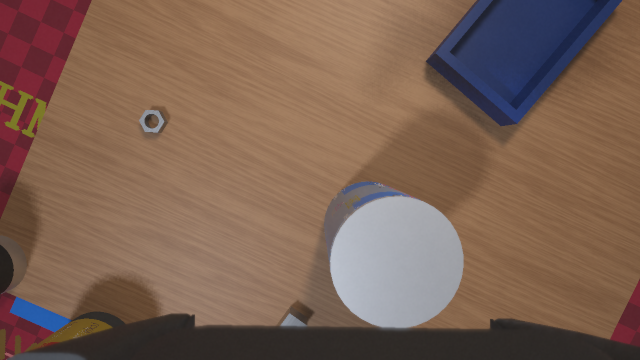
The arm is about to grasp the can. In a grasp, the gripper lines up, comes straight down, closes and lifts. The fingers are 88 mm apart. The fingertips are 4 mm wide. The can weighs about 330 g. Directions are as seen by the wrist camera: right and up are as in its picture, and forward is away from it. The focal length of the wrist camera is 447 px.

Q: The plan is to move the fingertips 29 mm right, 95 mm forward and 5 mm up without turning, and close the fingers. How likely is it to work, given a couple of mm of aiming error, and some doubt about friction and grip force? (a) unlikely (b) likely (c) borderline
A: b

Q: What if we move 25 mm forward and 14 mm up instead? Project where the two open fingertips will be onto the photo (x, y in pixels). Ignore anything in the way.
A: (214, 257) and (463, 262)

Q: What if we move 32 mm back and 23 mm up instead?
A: (155, 262) and (543, 269)
